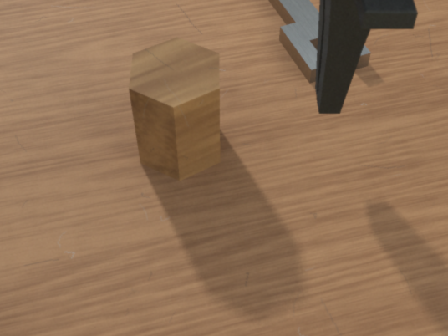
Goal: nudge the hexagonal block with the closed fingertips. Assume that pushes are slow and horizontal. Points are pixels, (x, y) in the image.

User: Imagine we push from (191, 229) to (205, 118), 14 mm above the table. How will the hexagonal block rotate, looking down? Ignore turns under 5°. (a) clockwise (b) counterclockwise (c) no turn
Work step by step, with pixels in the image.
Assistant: In the image, it goes mostly up.
The center of mass is at (178, 110). Projected to the push's height, it's at (179, 122).
The push's line passes right of the center of mass.
Pushing up, right of the center of mass, turns it counterclockwise.
Answer: b
